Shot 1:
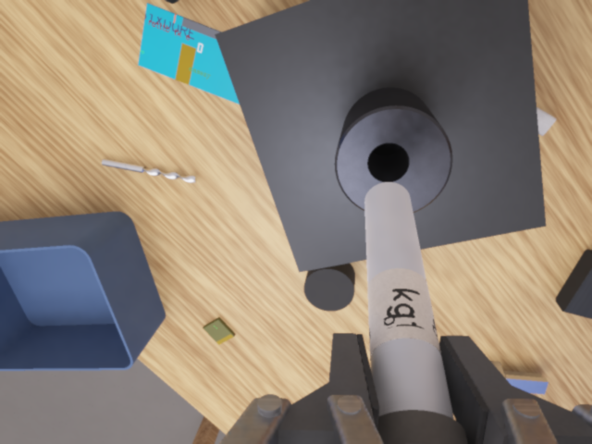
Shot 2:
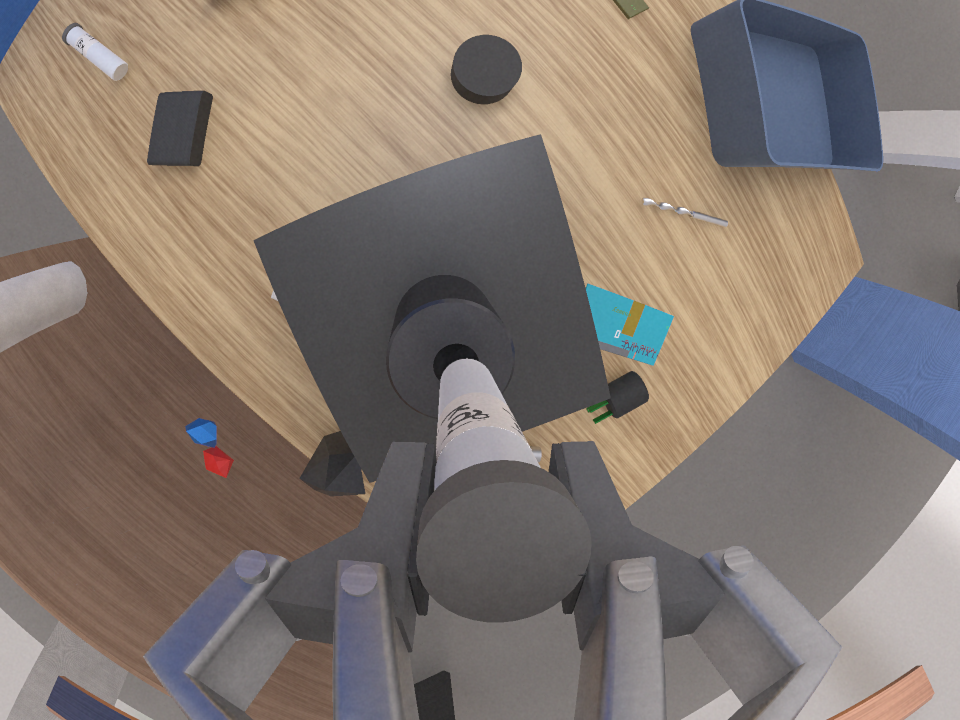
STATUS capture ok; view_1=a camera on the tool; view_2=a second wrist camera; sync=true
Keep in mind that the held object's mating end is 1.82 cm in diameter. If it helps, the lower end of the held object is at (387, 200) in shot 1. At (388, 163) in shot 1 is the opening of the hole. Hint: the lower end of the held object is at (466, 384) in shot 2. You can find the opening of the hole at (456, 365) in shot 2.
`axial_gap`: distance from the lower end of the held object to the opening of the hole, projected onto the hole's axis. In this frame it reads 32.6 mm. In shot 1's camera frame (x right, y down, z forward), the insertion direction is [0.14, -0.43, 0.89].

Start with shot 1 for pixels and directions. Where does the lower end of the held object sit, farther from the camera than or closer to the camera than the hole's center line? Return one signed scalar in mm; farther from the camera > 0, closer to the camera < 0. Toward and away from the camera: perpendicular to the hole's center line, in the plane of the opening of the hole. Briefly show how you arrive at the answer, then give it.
Shot 1: tip at (387, 200), hole at (388, 163)
Shot 2: tip at (466, 384), hole at (456, 365)
Let g be the gap along the axis, d the offset away from shot 1's camera, and s the offset to the right in shot 1
s ≈ -2.3 mm
In shot 1 it looks 14.7 mm out along the axis: 0.3 g + 0.95 d + 0.02 s = 14.7
In shot 2 it looks 7.0 mm out along the axis: 0.37 g - 0.93 d + 0.04 s = 7.0
Solving: g = 32.4 mm, d = 5.3 mm
So: 5.3
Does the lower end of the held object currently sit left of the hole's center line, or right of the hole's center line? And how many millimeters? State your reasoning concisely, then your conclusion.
Tip at (387, 200), hole at (388, 163)
Gap along the axis ≈ 32.6 mm
Pushed straight in, it lands at (384, 174)
Its miss has a component of 4.9 px left
Scale that way ≈ 2.15 px/mm
Offset = 4.9 / 2.15 = 2.3 mm
So: left, 2.3 mm
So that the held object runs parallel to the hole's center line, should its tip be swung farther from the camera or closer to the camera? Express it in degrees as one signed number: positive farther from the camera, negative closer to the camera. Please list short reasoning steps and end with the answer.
If it were straight, the held object would be seen about 22° from end-on
It's seen about 34° from end-on
Its rear end leans 34 - 22 = 12° farther from the camera, so its tip points closer to the camera
So: 12
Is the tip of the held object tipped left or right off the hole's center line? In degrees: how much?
0 degrees
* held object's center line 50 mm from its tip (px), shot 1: (397, 289)
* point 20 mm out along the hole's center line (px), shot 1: (390, 177)
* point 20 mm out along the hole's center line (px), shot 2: (460, 384)
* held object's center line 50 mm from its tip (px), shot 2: (476, 429)
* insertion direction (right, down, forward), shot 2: [-0.13, -0.33, 0.93]
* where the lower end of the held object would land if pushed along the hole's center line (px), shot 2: (458, 353)
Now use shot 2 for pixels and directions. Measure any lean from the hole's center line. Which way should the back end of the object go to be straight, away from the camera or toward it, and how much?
Away from the camera, 12 degrees.
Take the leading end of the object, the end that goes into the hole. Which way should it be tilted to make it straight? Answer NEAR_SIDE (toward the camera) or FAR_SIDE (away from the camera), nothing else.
NEAR_SIDE
